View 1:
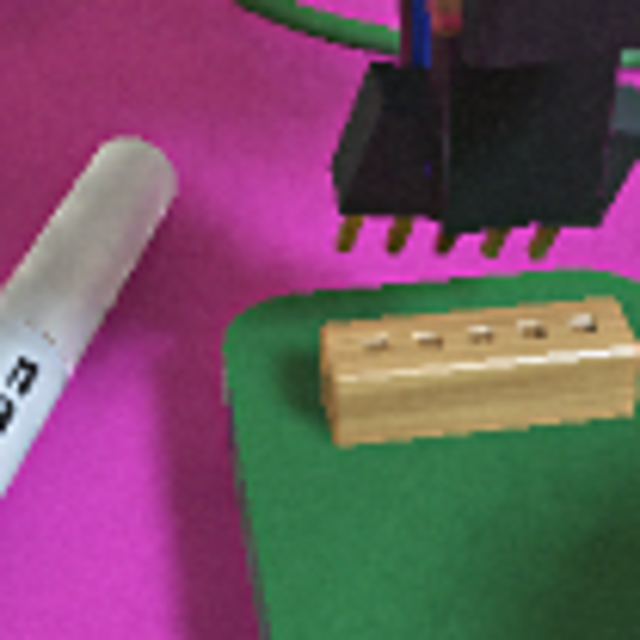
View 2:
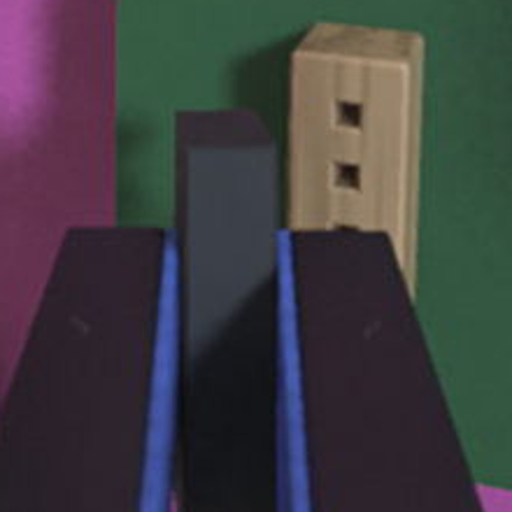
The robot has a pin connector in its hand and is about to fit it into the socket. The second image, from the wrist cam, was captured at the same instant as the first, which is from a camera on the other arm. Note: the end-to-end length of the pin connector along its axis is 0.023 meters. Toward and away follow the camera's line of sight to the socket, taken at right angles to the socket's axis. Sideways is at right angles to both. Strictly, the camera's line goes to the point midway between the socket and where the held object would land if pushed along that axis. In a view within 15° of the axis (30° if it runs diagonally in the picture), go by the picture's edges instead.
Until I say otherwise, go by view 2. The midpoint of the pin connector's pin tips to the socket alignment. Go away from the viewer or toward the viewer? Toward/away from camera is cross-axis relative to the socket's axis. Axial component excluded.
Toward

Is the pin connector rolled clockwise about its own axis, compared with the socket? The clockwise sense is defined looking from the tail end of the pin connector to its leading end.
No

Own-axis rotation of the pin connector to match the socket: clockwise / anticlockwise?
Clockwise

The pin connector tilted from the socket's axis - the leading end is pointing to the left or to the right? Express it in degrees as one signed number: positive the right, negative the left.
-13

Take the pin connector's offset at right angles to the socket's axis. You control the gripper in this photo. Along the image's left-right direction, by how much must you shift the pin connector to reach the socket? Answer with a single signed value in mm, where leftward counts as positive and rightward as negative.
-8.3 mm

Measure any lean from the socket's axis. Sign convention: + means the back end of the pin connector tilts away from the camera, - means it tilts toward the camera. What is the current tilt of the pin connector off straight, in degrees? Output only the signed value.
-21

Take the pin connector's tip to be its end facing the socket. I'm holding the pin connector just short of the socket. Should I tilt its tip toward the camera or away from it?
Toward the camera.
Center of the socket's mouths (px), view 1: [480, 335]
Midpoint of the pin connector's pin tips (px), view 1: [440, 250]
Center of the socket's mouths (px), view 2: [342, 238]
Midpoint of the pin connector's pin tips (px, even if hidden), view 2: [207, 262]
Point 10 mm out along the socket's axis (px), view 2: [314, 299]
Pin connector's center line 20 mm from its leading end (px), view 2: [227, 345]
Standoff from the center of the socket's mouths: 3.6 mm
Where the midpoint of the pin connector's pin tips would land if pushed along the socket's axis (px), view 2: [220, 242]
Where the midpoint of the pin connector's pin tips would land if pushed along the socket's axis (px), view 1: [440, 280]

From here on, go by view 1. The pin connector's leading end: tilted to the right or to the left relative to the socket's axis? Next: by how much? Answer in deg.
Left, 16°

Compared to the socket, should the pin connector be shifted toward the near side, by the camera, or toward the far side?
Toward the near side, 9.5 mm.
